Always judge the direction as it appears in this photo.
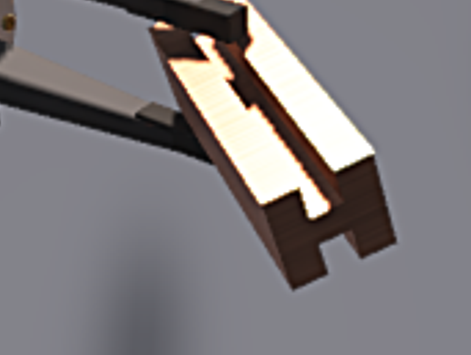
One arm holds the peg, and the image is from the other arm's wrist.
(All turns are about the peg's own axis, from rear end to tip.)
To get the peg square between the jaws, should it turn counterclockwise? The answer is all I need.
no
